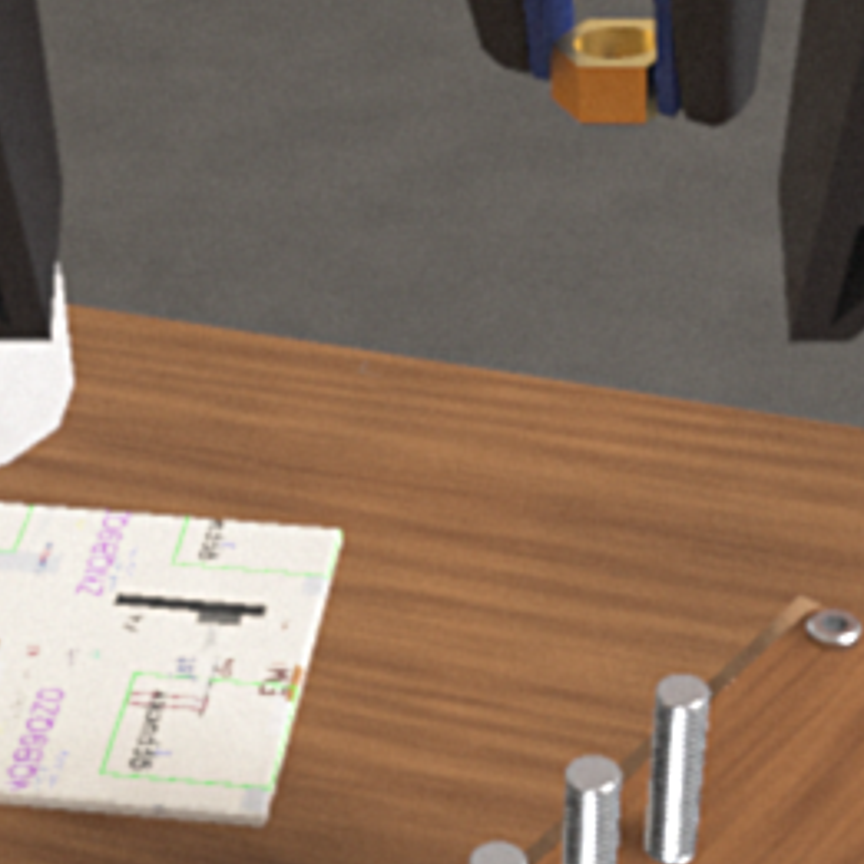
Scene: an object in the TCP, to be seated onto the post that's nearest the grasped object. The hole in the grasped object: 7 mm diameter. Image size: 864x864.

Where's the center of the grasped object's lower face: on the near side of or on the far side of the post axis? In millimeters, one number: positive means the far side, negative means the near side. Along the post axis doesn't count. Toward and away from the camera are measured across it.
-2.4
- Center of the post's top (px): x=593, y=772
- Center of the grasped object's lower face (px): x=617, y=101
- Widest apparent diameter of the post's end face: 55 px
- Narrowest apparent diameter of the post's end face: 36 px
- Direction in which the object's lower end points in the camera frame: [0.06, 0.75, 0.66]
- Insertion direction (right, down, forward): [0.01, 0.70, 0.72]
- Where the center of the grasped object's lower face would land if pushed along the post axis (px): x=584, y=787
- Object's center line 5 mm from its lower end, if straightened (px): x=619, y=45
